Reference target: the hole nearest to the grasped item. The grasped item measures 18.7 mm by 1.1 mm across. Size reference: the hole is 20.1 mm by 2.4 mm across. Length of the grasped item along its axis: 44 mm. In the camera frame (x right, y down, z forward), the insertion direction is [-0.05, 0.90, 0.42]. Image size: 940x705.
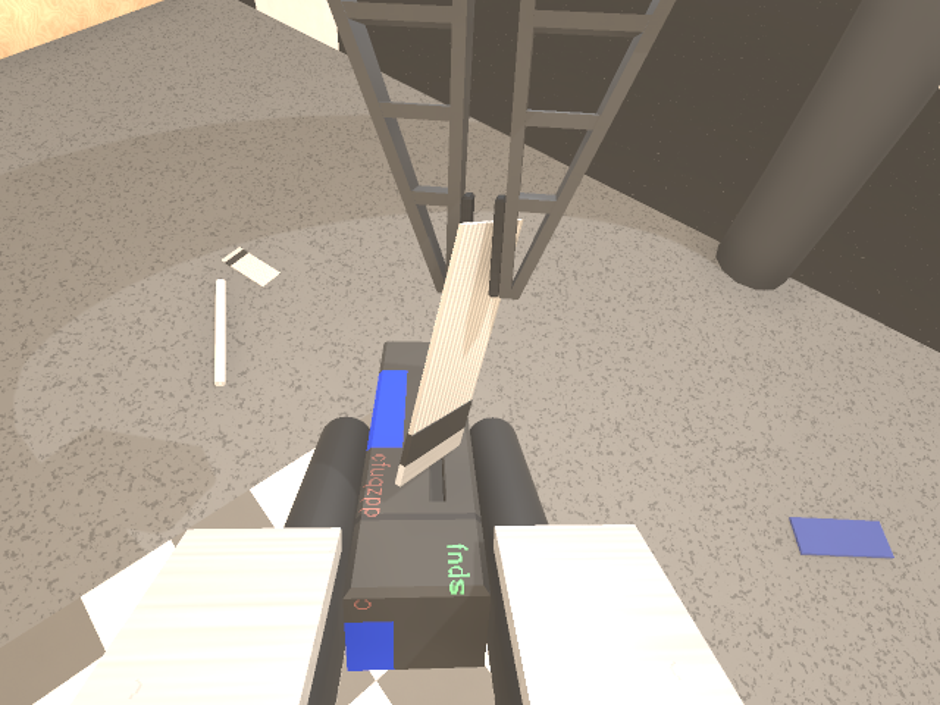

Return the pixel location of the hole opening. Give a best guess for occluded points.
(436,464)

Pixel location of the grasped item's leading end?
(429,462)

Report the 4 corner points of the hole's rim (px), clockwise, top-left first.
(429,434), (441,434), (444,500), (430,500)

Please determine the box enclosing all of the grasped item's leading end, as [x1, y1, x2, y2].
[394, 442, 459, 487]

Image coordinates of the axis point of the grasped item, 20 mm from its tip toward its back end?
(456,363)

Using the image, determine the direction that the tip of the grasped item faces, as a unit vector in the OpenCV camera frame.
[-0.25, 0.89, 0.39]

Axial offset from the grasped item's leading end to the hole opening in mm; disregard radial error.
3.4 mm

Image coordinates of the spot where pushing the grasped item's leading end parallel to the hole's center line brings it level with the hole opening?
(429,478)

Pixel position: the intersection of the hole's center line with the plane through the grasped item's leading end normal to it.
(437,449)

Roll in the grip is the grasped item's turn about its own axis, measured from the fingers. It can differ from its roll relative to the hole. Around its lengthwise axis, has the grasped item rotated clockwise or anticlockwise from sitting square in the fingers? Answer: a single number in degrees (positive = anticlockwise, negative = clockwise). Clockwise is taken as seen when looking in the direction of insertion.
-25

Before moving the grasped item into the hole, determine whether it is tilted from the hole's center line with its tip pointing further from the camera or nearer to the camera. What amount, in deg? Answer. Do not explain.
1° nearer

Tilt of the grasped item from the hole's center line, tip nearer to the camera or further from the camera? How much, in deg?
1° nearer

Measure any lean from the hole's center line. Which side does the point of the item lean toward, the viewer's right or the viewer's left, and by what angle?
The viewer's left, 11°

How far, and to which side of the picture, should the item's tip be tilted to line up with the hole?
11° to the right

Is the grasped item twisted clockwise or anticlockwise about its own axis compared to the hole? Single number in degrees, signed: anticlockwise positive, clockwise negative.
-36

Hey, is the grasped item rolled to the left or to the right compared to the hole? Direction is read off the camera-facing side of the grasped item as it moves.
left

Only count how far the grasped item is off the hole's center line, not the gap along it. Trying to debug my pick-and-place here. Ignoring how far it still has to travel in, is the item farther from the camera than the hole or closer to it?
Closer

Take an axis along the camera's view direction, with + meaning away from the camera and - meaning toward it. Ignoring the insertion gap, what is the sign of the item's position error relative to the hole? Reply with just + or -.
-

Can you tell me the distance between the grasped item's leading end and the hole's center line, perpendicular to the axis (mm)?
4.4

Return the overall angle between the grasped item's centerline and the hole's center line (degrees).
11
